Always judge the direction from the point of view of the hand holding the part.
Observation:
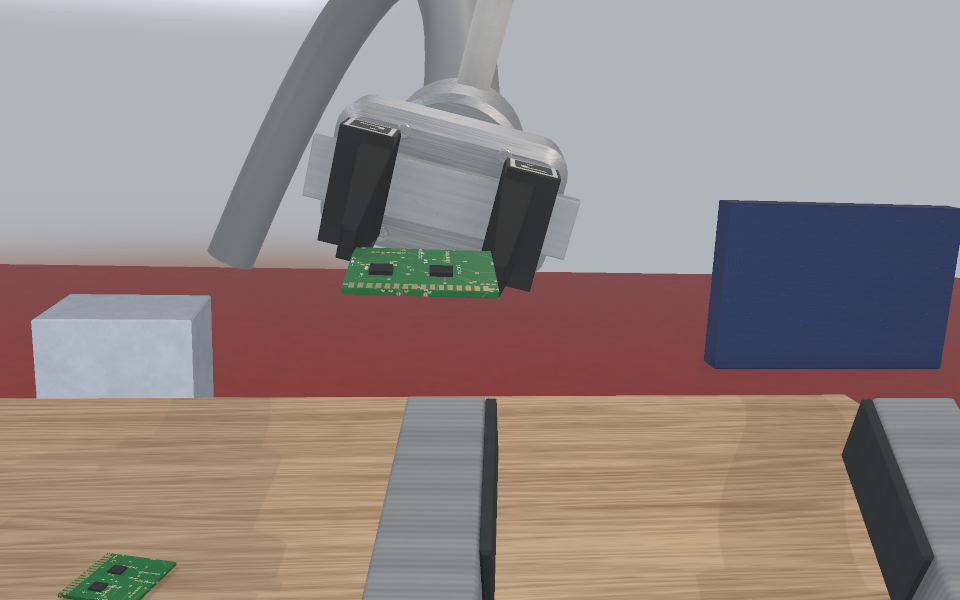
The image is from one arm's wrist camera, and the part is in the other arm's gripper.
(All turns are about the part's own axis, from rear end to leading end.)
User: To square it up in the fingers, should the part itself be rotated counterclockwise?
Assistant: yes
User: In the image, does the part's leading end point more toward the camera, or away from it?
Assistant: toward
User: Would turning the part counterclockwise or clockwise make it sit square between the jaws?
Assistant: counterclockwise
